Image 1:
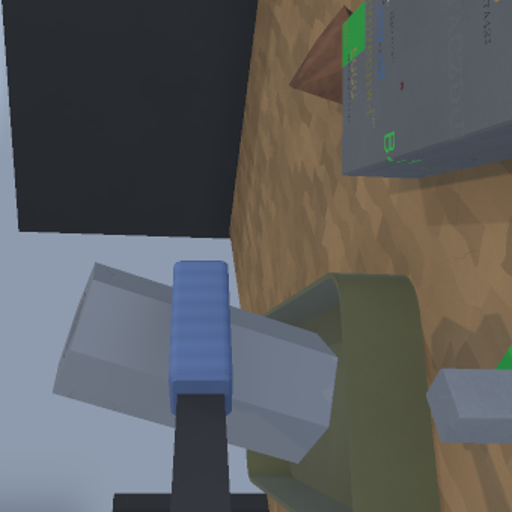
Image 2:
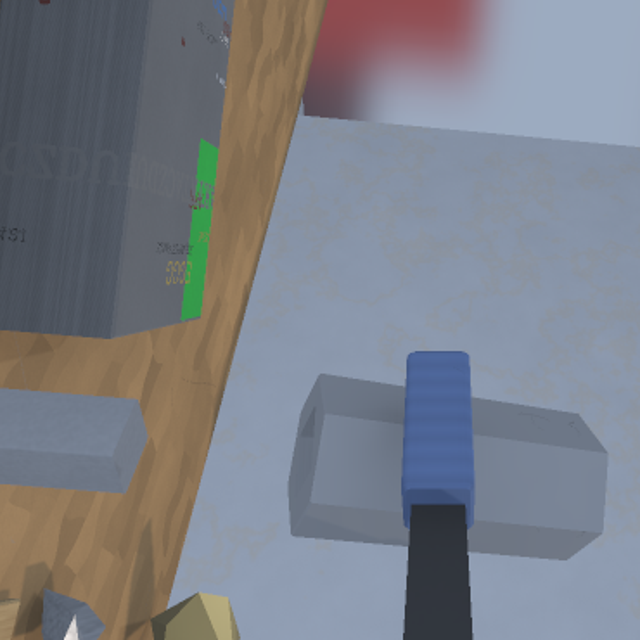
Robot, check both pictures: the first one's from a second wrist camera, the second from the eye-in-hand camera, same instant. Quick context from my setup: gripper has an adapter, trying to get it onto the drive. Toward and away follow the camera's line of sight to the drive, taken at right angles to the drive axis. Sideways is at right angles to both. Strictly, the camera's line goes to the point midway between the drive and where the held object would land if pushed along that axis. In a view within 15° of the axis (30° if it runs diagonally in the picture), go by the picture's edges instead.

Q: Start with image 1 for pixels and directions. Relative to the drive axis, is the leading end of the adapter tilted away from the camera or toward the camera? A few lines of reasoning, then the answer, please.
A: If it were straight, the adapter would be seen about 76° from end-on
It's seen about 66° from end-on
Its back end leans 76 - 66 = 10° toward the camera, so its leading end points away from the camera
=> Away
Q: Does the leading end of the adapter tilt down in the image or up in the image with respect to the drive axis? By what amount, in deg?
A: Down, 14°
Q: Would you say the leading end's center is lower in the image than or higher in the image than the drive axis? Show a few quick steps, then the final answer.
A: Leading end at (309, 396), drive at (441, 405)
Gap along the axis ≈ 23.9 mm
Pushed straight on, it lands at (439, 397)
Its miss has a component of 7.4 px up in the image
Scale that way ≈ 6.02 px/mm
Offset = 7.4 / 6.02 = 1.2 mm
=> Higher
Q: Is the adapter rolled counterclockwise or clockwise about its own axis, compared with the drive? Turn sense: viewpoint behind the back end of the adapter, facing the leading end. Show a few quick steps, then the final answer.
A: Across its leading end, its midline runs from (304, 352) to (314, 446)
Matched to the drive, that would run from (307, 349) to (311, 449)
So it's rolled about 6° counterclockwise
=> Counterclockwise
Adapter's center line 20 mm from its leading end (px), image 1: (204, 364)
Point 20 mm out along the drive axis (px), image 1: (332, 403)
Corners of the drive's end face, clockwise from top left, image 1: (441, 366), (460, 417), (441, 444), (425, 394)
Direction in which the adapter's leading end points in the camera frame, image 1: [0.93, 0.33, 0.15]
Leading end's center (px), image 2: (304, 452)
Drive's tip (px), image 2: (131, 446)
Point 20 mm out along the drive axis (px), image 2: (275, 457)
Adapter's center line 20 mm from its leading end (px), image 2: (436, 468)
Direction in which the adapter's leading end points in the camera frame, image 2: [-0.93, -0.21, -0.30]
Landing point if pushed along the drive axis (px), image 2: (134, 438)
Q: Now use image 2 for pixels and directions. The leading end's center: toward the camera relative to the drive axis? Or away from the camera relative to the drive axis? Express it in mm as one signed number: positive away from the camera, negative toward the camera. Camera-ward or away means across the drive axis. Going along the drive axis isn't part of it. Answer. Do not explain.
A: 0.8
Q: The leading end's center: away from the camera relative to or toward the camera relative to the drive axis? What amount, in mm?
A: Away, 0.8 mm
